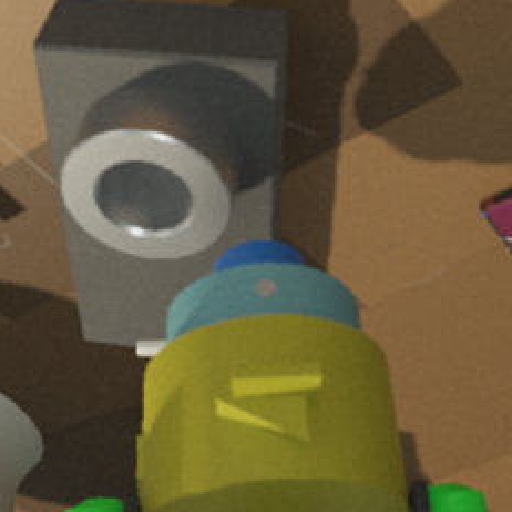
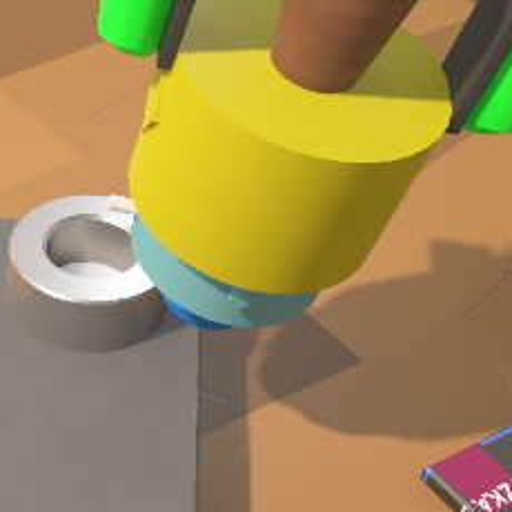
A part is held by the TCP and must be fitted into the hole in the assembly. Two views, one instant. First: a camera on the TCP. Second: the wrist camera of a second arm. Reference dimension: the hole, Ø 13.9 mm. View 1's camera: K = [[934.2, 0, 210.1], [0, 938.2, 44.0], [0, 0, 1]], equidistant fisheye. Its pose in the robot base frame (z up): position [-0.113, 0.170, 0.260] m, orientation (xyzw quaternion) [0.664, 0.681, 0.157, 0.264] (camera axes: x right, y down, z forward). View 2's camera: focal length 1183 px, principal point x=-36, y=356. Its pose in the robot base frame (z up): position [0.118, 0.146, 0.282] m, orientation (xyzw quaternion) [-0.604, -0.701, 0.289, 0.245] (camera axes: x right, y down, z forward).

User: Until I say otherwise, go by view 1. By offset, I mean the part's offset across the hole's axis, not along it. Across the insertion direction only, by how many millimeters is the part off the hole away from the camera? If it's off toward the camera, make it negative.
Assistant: +7.2 mm
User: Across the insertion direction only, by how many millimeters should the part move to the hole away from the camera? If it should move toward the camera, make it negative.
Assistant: -7.2 mm
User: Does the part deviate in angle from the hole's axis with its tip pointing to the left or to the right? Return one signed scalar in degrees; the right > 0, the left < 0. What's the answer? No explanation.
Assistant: -10
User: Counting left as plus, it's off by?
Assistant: -18.4 mm
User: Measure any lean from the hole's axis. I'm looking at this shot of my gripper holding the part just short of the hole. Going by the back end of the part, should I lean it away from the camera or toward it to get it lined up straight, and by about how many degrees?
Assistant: Toward the camera, 3°
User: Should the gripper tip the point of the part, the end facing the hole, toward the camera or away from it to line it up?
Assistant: Away from it
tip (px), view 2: x=206, y=295
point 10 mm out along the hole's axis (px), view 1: x=129, y=251
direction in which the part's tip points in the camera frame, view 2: [-0.15, 0.61, 0.78]
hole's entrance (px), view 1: x=144, y=200
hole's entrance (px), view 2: x=92, y=245
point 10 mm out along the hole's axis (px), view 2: x=97, y=192
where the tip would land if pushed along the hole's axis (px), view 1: x=260, y=260
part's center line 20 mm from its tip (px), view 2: x=253, y=194
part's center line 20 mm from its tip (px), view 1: x=267, y=385
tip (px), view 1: x=259, y=267
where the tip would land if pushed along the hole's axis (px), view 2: x=204, y=302
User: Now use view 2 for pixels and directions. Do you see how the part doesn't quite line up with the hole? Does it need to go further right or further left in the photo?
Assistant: It needs to go further left.
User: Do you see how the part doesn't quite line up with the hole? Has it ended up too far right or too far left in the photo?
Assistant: It's ended up too far right.
